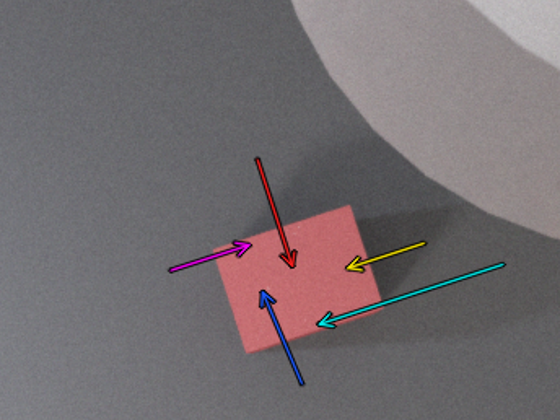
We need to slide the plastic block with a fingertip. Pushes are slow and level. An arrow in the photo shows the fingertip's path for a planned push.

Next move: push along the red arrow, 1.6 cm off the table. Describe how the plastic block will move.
It slides along with almost no turn.
